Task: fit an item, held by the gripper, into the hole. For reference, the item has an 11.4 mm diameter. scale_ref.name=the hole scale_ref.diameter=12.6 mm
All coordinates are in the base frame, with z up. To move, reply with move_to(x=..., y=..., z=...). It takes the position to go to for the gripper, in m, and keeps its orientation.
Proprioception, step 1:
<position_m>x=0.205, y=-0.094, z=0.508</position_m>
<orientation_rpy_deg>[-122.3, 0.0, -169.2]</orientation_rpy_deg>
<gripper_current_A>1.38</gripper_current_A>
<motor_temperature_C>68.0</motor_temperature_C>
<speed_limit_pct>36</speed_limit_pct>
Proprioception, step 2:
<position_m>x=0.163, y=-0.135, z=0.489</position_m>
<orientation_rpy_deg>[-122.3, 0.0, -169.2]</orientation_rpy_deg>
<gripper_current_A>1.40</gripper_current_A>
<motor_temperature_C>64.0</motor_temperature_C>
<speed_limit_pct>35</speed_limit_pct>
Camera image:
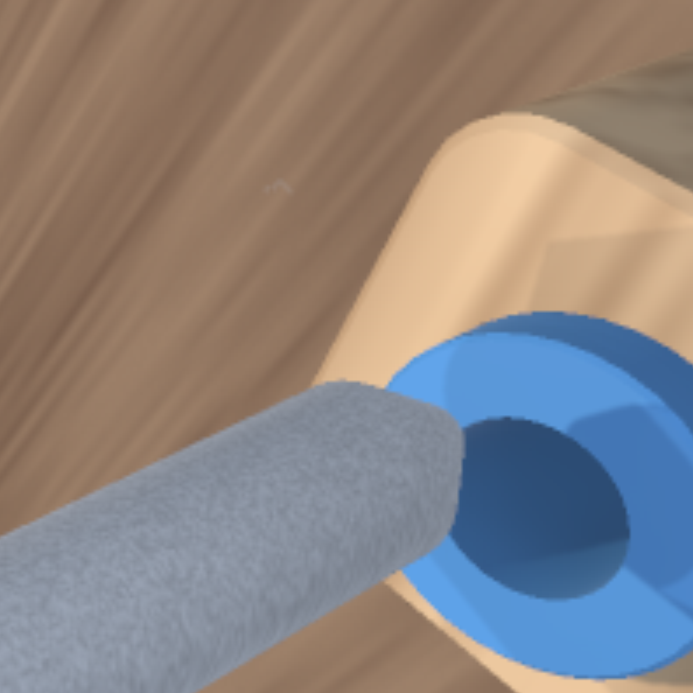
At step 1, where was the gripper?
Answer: x=0.205, y=-0.094, z=0.508
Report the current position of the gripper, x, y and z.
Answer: x=0.163, y=-0.135, z=0.489
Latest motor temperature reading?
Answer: 64.0 C
